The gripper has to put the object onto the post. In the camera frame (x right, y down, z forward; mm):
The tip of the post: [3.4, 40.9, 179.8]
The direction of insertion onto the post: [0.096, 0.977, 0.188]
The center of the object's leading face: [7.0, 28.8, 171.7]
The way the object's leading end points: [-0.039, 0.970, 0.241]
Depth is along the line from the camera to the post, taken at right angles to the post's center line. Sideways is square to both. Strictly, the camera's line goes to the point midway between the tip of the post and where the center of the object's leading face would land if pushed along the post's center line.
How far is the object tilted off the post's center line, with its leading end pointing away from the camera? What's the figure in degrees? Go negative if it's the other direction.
+3
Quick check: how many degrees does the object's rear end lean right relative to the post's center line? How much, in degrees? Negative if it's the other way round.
+8
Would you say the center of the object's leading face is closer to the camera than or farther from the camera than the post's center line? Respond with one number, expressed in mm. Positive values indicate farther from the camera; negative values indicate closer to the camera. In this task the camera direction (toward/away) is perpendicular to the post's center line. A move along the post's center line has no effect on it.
-6
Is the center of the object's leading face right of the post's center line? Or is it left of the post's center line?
Right
